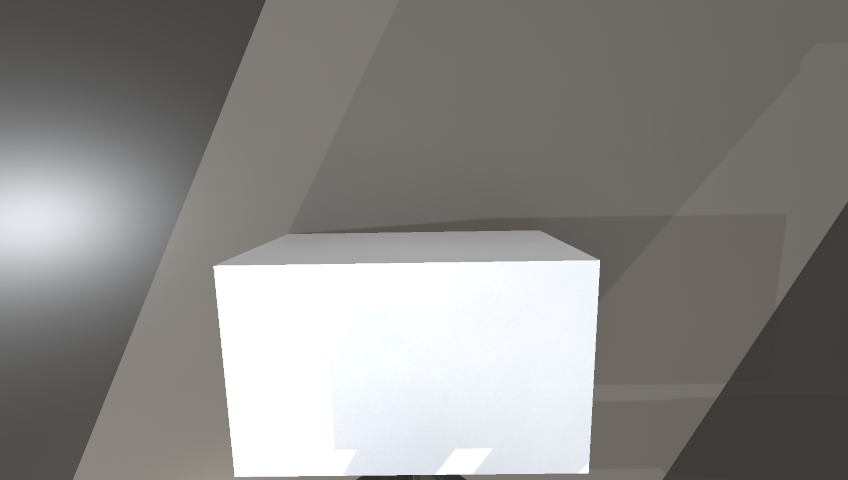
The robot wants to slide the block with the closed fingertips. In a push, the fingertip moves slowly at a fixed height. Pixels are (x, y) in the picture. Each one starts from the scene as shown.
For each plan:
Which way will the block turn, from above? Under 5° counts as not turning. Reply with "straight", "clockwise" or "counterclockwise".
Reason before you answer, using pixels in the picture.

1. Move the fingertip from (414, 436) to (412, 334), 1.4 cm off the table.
Center of mass: (412, 333)
Looking along the push, its line passes 0.1 cm left of the center of mass.
That leaves almost no lever to turn it.
Answer: straight

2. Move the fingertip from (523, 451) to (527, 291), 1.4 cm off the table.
Center of mass: (412, 333)
Looking along the push, its line passes 4.0 cm right of the center of mass.
Pushing on the right turns it counterclockwise.
Answer: counterclockwise

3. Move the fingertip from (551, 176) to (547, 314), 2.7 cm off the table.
Center of mass: (412, 333)
Looking along the push, its line passes 4.3 cm left of the center of mass.
Pushing on the left turns it clockwise.
Answer: clockwise
